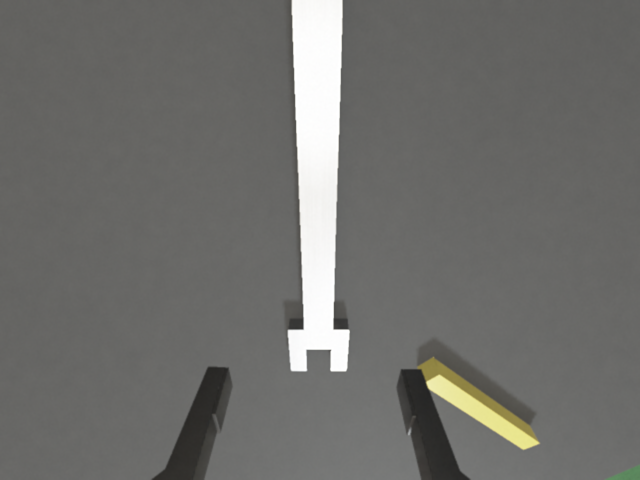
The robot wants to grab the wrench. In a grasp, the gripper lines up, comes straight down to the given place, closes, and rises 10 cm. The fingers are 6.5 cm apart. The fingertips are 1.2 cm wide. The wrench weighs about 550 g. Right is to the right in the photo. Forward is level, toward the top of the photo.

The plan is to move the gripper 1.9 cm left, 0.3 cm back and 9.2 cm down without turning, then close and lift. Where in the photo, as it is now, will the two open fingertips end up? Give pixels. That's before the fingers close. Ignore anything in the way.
(237, 251) and (338, 252)

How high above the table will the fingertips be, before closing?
0.6 cm

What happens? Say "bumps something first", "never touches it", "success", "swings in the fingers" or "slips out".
success
